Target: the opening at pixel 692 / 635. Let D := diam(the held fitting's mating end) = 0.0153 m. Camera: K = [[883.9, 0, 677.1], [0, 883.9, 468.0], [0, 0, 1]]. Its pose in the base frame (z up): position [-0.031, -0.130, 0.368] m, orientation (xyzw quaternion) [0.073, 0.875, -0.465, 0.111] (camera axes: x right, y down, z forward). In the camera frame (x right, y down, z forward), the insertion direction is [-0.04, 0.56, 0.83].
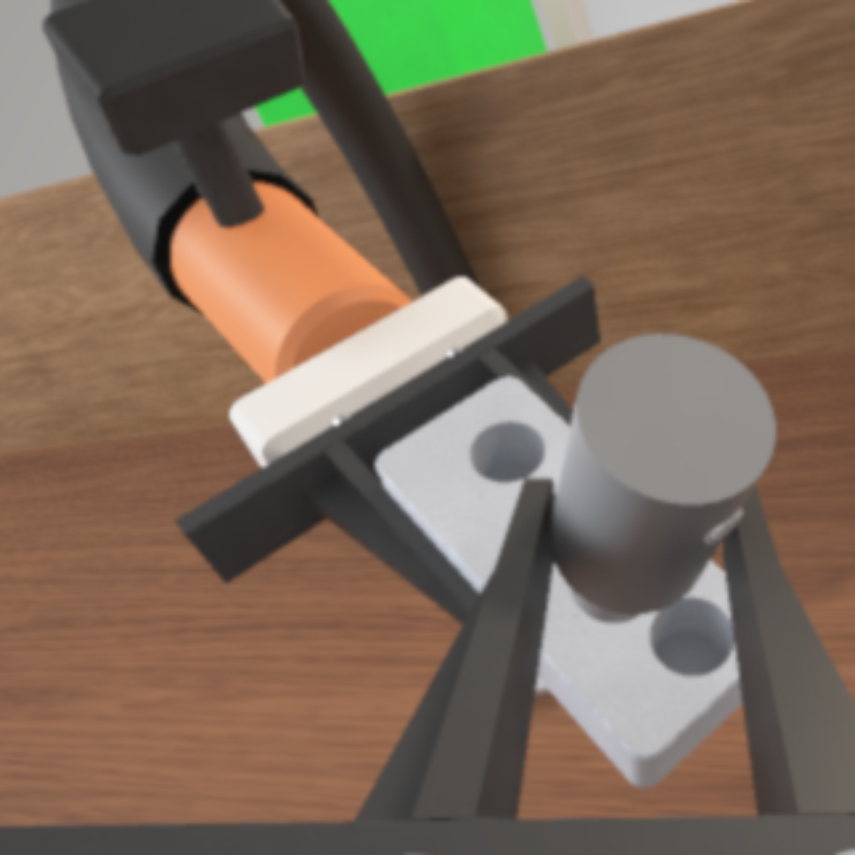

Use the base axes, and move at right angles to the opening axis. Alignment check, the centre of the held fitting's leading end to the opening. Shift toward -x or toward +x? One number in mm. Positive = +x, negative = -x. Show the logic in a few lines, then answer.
Move to the right ≈ 15.6 mm, along [-0.95, 0.03, -0.30]
Move further from the camera ≈ 3.1 mm, along [-0.14, -0.93, 0.35]
x: 15.6 × -0.95 + 3.1 × -0.14 = -15.3 mm
So: -15.3
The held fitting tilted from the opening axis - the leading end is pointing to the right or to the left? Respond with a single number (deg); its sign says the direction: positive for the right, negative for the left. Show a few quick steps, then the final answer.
Leading end at (611, 583)
50 mm back along its center line: (671, 431)
If it were straight, that would be at (602, 409)
The difference has a component of 70.2 px to the right
At about 7.75 px/mm, that's 70.2 / 7.75 = 9.1 mm
Its tail end leans asin(9.1 / 50) = 10° that way, so its leading end points to the left
So: -10
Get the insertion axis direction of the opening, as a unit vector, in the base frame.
[0.27, -0.38, -0.89]
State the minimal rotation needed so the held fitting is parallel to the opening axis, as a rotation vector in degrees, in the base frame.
[4, 10, -3]
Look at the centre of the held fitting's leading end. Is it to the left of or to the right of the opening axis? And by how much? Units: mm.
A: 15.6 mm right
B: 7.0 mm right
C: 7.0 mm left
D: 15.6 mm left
D
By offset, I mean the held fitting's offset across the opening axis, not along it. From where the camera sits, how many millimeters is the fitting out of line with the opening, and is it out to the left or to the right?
15.6 mm, to the left
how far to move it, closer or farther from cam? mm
farther, 3.1 mm
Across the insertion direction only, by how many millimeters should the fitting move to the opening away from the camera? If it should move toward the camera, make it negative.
+3.1 mm
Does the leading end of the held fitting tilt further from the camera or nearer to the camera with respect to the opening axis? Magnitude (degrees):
3° further
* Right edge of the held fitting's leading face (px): (652, 588)
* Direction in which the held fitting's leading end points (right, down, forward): [-0.22, 0.50, 0.84]
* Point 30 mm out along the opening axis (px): (700, 567)
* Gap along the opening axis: 28.5 mm
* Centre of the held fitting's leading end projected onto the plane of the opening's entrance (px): (614, 647)
